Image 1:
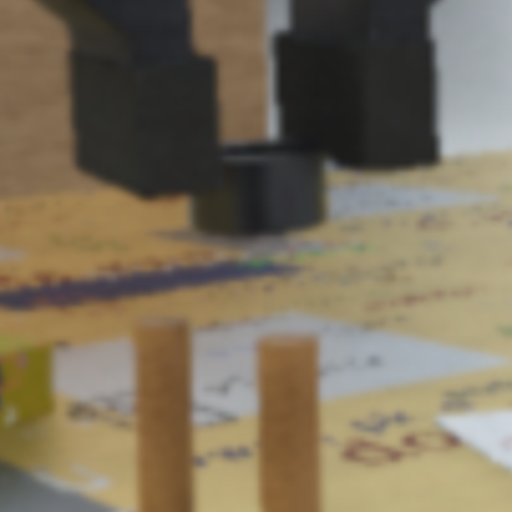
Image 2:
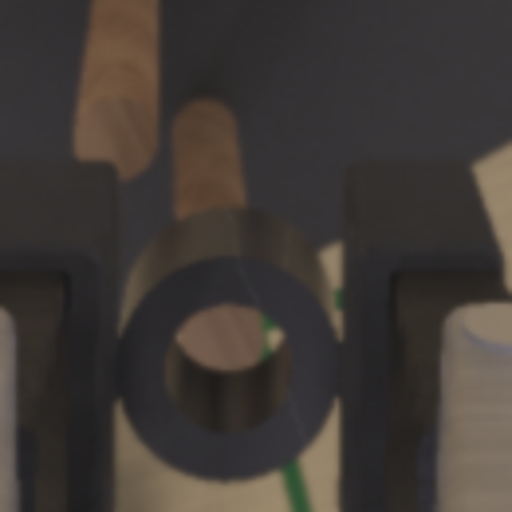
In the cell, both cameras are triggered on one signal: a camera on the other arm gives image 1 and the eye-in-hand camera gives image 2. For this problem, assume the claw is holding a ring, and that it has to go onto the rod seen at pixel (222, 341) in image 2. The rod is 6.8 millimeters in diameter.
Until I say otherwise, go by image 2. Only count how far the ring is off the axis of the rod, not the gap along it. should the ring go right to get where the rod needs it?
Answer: no
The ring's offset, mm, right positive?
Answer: 1 mm
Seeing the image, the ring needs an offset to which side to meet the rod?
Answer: The left
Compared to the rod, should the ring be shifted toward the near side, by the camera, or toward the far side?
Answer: Toward the far side, 8 mm.
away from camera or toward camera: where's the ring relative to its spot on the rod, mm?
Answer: toward camera, 8 mm
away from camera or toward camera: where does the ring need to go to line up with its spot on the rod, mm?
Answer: away from camera, 8 mm
